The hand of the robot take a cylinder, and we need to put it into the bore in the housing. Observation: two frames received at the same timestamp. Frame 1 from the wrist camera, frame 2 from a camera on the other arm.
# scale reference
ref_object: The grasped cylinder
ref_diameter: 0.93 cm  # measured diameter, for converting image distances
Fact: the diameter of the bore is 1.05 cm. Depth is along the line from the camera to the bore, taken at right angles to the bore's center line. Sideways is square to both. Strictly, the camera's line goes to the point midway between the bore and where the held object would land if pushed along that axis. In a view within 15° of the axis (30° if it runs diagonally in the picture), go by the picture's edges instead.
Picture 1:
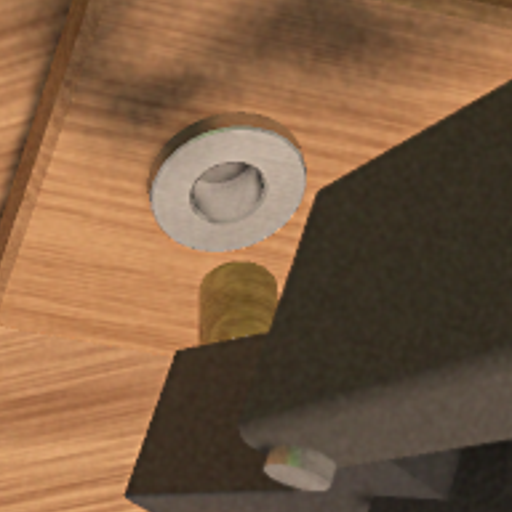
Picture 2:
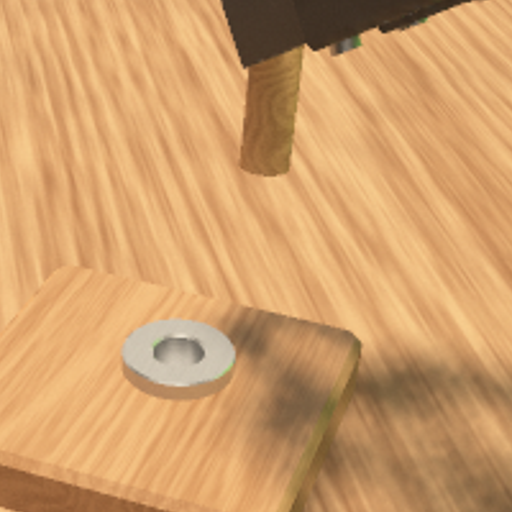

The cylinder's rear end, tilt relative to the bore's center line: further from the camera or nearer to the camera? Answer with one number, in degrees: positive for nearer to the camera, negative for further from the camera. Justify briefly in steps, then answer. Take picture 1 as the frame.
Tip at (237, 291)
10 mm back along its center line: (239, 346)
If it were straight, that would be at (249, 347)
The difference has a component of 3.1 px nearer to the camera
At about 6.05 px/mm, that's 3.1 / 6.05 = 0.5 mm
Its rear end leans asin(0.5 / 10) = 3° that way, so its tip points further from the camera
Answer: 3
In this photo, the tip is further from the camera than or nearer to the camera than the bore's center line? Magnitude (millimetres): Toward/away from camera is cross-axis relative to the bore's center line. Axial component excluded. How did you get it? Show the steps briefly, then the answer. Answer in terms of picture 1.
Picture 1: tip at (237, 291), bore at (228, 193)
Picture 2: tip at (264, 167), bore at (178, 350)
Let g be the gap along the axis, d the offset away from picture 1's camera, and s the offset to the right in picture 1
s ≈ -1.4 mm
In picture 1 it looks 11.6 mm out along the axis: 0.62 g + 0.79 d = 11.6
In picture 2 it looks 34.0 mm out along the axis: 0.82 g - 0.13 d - 0.56 s = 34.0
Solving: g = 38.1 mm, d = -15.2 mm
Answer: nearer, 15.2 mm
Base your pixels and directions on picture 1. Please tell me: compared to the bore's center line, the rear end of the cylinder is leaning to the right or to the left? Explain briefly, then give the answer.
Tip at (237, 291)
10 mm back along its center line: (239, 346)
If it were straight, that would be at (249, 347)
The difference has a component of 9.8 px to the left
At about 9.0 px/mm, that's 9.8 / 9.0 = 1.1 mm
Its rear end leans asin(1.1 / 10) = 6° that way, so its tip points to the right
Answer: left
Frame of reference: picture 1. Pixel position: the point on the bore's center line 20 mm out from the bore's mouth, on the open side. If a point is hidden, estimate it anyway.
(247, 280)
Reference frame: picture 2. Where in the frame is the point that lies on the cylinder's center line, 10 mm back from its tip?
(270, 112)
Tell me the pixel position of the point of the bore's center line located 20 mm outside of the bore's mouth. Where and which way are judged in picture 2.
(182, 263)
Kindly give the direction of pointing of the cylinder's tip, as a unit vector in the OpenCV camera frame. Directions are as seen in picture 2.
[-0.07, 0.80, 0.59]
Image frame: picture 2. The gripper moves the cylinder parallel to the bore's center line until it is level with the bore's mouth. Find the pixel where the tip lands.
(248, 339)
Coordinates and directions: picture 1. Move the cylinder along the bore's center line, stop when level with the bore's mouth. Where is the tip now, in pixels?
(200, 114)
